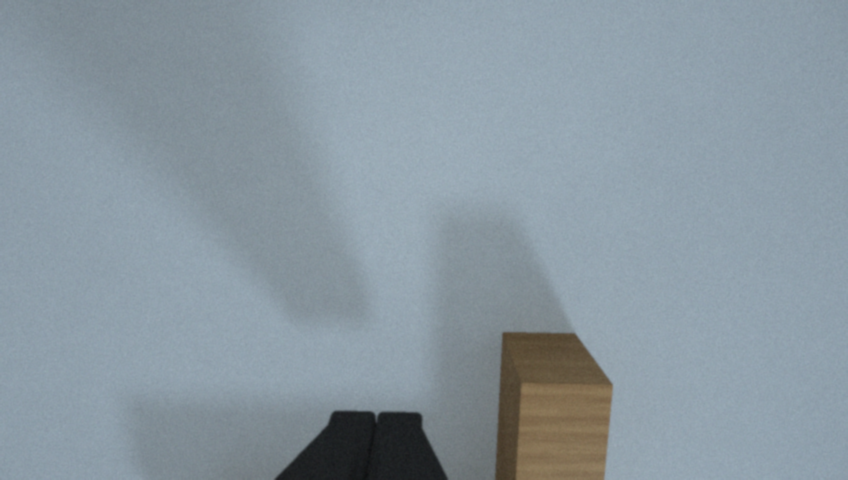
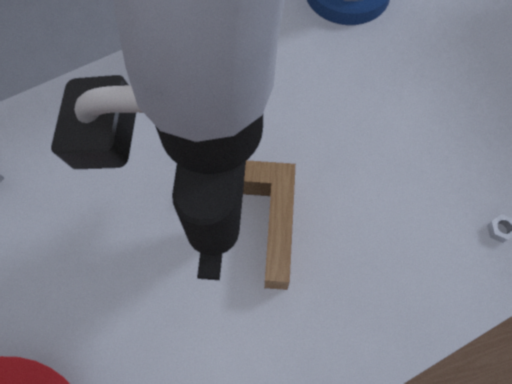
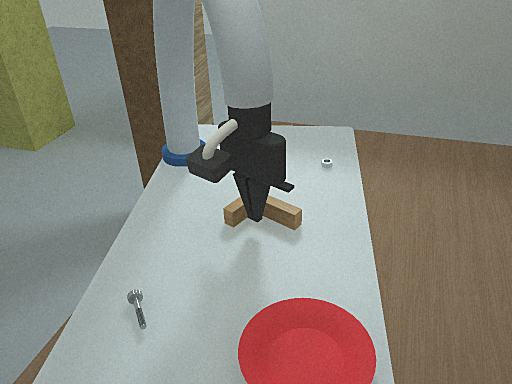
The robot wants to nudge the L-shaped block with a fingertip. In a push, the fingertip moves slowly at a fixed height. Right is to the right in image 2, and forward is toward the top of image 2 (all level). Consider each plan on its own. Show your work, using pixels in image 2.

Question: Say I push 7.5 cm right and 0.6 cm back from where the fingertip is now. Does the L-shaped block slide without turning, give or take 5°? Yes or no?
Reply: Center of mass: (266, 208)
Path: (226, 218) to (319, 225)
Looking along the push, its line passes 1.4 cm right of the center of mass.
Pushing on the right turns it counterclockwise.
Answer: No

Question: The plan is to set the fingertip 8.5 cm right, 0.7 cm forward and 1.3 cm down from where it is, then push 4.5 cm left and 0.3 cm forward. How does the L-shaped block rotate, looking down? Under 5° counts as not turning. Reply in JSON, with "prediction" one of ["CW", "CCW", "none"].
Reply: Center of mass: (266, 208)
Path: (328, 216) to (275, 212)
Looking along the push, its line passes 0.1 cm left of the center of mass.
That leaves almost no lever to turn it.
Answer: {"prediction": "none"}

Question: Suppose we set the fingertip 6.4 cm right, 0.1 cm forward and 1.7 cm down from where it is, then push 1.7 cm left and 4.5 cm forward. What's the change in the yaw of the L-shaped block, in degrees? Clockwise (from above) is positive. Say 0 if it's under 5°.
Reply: Center of mass: (266, 208)
Path: (303, 223) to (281, 174)
Looking along the push, its line passes 2.5 cm right of the center of mass.
Pushing on the right turns it counterclockwise.
Answer: -8

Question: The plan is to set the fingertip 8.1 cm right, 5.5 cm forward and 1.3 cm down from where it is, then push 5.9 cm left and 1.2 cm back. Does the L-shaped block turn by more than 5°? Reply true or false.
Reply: Center of mass: (266, 208)
Path: (321, 164) to (253, 176)
Looking along the push, its line passes 3.3 cm right of the center of mass.
Pushing on the right turns it counterclockwise.
Answer: true

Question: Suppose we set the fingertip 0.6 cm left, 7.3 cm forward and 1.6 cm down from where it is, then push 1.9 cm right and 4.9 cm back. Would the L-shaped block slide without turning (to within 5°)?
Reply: Center of mass: (266, 208)
Path: (222, 146) to (243, 197)
Looking along the push, its line passes 1.4 cm right of the center of mass.
Pushing on the right turns it counterclockwise.
Answer: No.

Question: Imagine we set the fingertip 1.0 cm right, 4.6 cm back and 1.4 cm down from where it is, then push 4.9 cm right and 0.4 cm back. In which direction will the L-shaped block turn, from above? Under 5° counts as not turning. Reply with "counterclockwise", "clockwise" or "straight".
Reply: Center of mass: (266, 208)
Path: (238, 278) to (299, 282)
Looking along the push, its line passes 5.9 cm right of the center of mass.
Pushing on the right turns it counterclockwise.
Answer: counterclockwise
